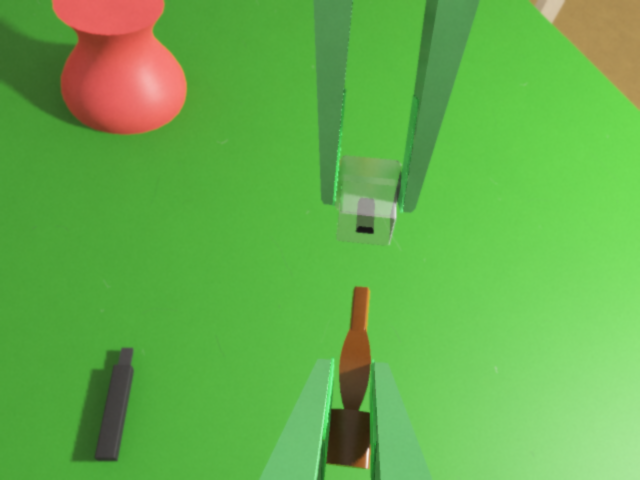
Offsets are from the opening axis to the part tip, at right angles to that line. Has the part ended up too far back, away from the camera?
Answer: Yes
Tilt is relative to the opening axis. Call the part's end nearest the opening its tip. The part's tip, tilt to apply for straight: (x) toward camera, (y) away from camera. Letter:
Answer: y
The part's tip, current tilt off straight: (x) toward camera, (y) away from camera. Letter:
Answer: x
